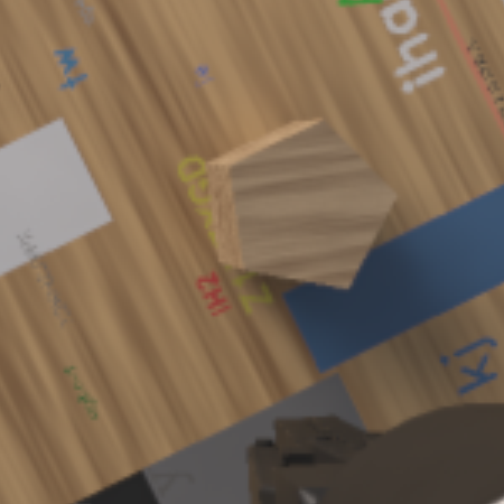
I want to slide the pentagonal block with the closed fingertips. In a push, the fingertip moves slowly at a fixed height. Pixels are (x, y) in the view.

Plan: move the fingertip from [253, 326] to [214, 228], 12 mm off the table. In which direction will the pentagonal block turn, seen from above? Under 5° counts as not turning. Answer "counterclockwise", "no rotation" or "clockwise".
clockwise
